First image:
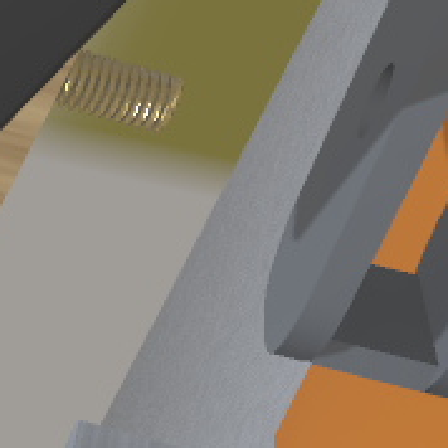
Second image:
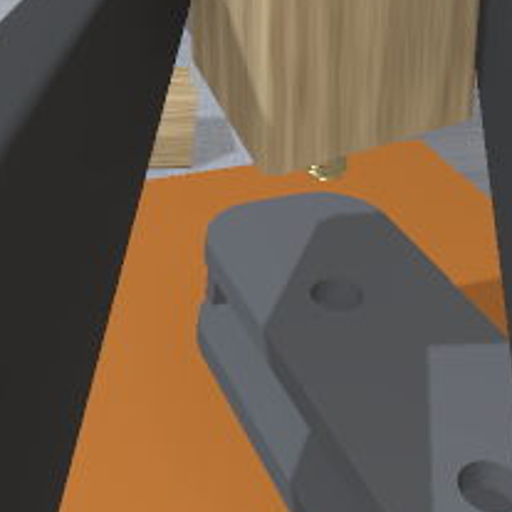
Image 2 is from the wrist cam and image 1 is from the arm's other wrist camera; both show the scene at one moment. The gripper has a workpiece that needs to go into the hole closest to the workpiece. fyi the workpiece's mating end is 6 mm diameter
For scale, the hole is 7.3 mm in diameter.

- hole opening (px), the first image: [375, 101]
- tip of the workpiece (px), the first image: [168, 105]
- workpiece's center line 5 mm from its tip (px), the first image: [118, 91]
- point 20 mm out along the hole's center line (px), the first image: [152, 57]
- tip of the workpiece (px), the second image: [326, 167]
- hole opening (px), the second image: [337, 294]
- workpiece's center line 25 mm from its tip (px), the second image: [328, 5]
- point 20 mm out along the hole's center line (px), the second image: [353, 158]
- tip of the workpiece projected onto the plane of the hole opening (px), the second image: [312, 280]
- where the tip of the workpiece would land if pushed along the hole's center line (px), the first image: [358, 145]

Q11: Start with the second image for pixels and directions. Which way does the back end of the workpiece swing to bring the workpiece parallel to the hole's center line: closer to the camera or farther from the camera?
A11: farther

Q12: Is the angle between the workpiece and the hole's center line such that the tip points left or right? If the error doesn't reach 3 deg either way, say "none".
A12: right

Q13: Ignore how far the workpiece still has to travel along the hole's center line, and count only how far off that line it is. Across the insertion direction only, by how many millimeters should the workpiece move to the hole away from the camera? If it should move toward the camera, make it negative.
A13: -2 mm
